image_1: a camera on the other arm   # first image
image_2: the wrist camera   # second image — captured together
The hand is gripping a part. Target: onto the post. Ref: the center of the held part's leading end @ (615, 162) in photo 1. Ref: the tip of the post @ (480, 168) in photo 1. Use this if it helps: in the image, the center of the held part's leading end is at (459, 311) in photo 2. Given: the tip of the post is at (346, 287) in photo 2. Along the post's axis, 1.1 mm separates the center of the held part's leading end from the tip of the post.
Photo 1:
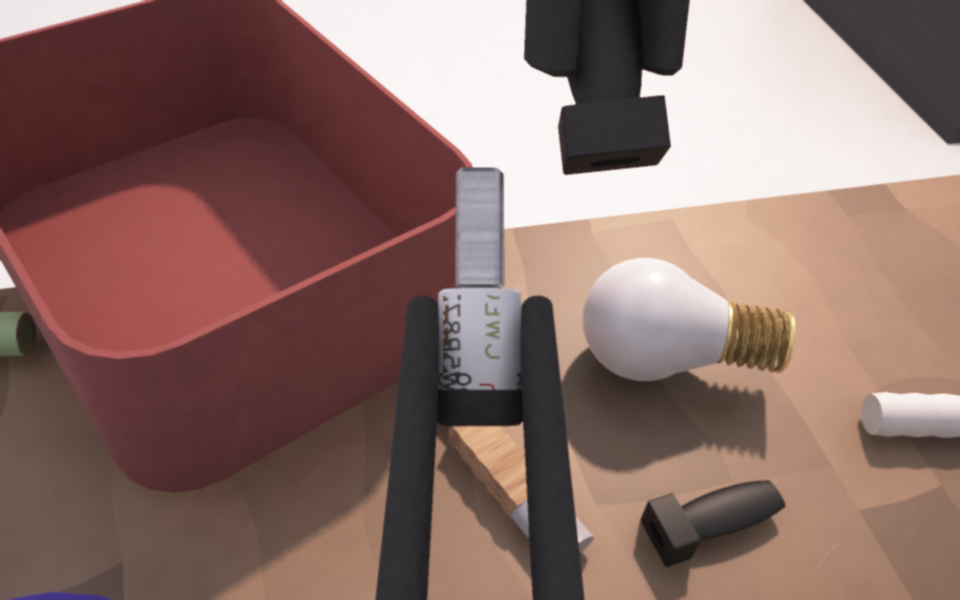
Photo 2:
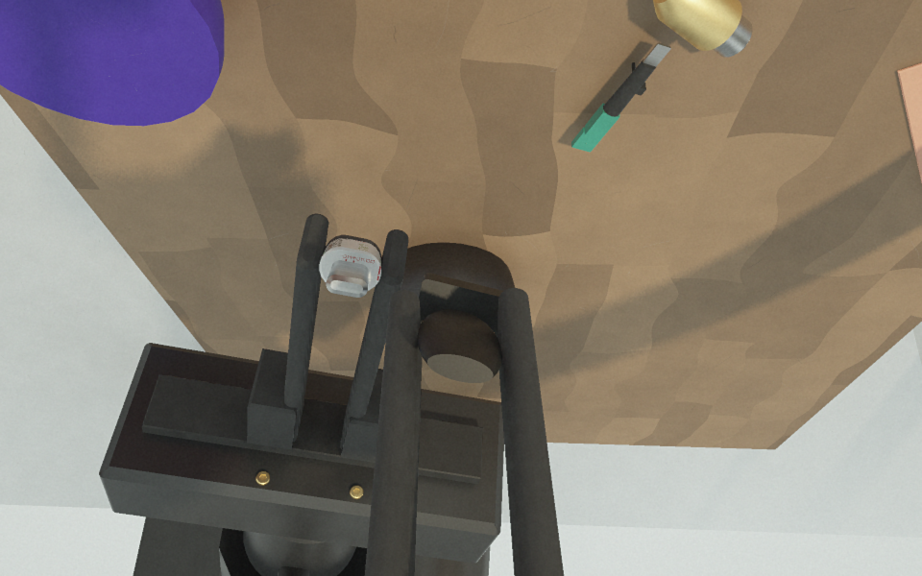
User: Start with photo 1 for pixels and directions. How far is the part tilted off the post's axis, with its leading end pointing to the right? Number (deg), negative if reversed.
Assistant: 6
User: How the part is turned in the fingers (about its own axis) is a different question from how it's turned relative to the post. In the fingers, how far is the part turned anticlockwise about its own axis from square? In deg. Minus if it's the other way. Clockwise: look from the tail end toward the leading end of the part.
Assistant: -15
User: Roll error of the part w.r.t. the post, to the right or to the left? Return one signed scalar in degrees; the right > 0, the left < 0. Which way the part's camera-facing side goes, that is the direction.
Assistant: -2
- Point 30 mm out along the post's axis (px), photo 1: (480, 19)
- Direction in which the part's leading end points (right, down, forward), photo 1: [0.10, 0.99, -0.09]
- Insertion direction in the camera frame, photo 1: [0.00, 1.00, -0.09]
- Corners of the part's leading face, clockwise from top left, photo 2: (425, 271), (508, 291), (492, 351), (410, 331)
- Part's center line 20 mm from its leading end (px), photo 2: (459, 330)
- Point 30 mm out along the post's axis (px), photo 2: (340, 316)
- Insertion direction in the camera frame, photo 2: [-0.10, -0.18, 0.98]
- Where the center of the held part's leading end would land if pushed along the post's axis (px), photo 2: (458, 310)
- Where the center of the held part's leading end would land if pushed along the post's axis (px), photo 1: (615, 167)
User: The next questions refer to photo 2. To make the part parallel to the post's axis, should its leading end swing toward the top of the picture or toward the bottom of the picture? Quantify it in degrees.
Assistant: 1 degree up
